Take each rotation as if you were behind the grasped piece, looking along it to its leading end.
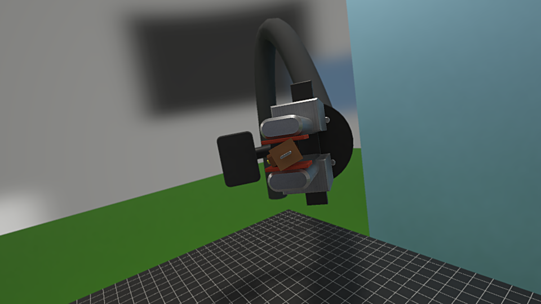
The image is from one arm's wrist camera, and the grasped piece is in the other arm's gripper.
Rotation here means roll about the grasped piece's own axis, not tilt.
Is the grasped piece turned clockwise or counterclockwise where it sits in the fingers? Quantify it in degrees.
22° clockwise
